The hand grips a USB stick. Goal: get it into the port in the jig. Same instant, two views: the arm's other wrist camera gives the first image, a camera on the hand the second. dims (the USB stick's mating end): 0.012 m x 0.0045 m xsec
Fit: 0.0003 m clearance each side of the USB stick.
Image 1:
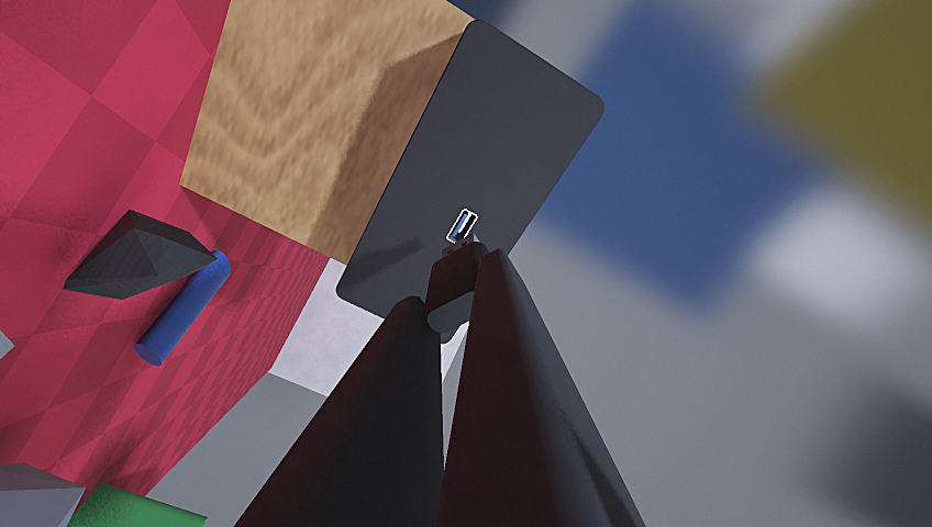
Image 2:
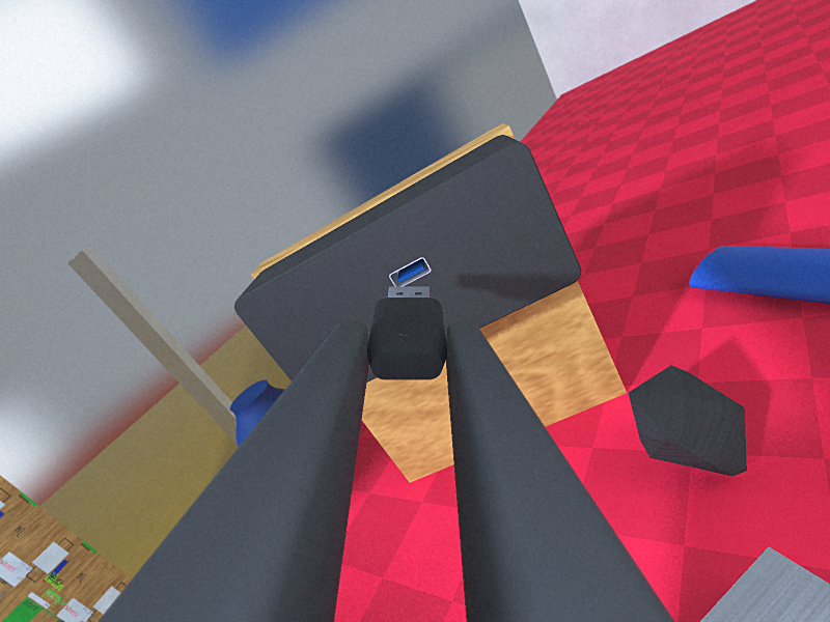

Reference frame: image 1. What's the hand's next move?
Turn the USB stick 29° anticlockwise, as seen from its back end. Then guide it straight in.
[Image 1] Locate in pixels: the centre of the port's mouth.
[461, 227]
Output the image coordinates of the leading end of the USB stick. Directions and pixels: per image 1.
[461, 246]
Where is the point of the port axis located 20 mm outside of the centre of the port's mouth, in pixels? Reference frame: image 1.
[460, 249]
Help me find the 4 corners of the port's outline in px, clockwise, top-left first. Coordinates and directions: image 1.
[464, 209], [476, 216], [459, 244], [447, 238]
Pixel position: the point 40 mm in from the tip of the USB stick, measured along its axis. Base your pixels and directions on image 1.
[457, 311]
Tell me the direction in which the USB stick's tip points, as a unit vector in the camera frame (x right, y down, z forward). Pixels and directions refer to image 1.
[0.01, -0.43, 0.90]
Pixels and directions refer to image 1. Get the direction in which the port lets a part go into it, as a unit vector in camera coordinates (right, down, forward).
[0.01, -0.43, 0.90]
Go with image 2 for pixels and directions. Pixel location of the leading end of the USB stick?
[409, 293]
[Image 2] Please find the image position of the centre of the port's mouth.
[409, 273]
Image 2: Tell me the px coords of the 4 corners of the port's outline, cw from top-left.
[389, 275], [422, 257], [430, 270], [397, 288]
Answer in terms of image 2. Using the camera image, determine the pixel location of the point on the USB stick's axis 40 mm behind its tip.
[406, 365]
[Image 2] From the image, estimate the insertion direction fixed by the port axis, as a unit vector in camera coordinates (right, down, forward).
[0.00, -0.43, 0.90]
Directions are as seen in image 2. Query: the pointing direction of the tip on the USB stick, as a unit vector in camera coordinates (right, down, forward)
[0.00, -0.43, 0.90]
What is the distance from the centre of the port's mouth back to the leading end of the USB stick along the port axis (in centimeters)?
1.7 cm
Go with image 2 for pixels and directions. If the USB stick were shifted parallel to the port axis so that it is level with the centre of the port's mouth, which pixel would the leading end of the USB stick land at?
[410, 272]
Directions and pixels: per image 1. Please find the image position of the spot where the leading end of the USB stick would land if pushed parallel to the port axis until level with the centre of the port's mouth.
[462, 227]
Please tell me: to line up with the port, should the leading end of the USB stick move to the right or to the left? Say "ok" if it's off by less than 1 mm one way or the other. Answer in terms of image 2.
ok
